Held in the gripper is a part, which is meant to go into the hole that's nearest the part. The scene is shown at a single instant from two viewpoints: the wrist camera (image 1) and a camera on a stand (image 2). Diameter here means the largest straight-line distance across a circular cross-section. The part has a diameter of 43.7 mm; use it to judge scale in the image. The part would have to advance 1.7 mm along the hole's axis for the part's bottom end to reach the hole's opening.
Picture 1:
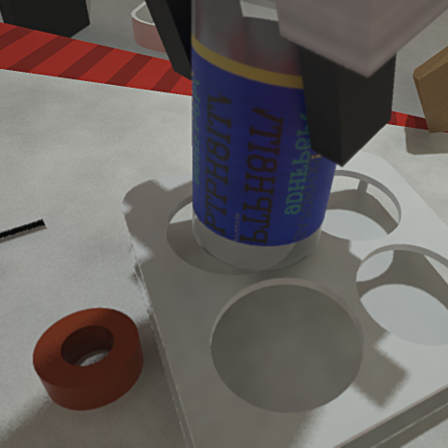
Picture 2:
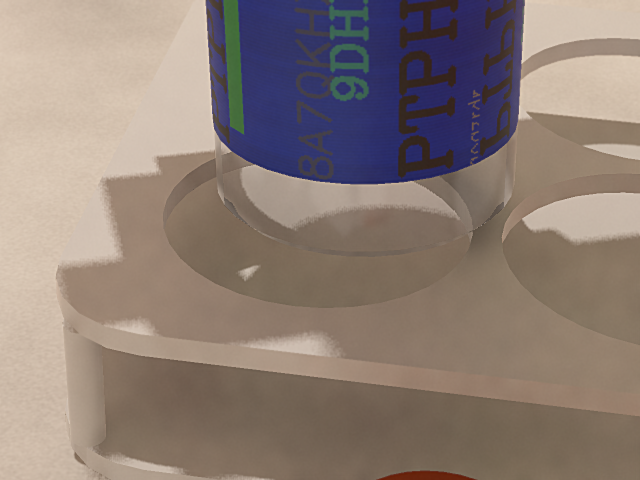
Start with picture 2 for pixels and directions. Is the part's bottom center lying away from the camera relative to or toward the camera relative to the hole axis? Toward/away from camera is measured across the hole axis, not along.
Away
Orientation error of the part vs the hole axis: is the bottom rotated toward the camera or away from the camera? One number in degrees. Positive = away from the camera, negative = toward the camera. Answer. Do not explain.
-3.0
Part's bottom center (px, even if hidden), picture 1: [258, 230]
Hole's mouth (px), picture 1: [234, 226]
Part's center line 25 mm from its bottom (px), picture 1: [265, 171]
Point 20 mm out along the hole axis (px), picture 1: [236, 183]
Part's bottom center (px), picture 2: [365, 188]
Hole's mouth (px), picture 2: [318, 216]
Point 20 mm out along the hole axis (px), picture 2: [323, 94]
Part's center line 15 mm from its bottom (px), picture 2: [364, 95]
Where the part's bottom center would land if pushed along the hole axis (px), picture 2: [364, 198]
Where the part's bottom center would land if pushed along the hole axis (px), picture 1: [258, 234]
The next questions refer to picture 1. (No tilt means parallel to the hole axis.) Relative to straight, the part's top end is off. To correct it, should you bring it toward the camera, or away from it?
toward
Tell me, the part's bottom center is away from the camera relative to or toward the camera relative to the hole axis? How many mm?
Toward, 3 mm
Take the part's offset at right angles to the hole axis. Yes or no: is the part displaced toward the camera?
Yes
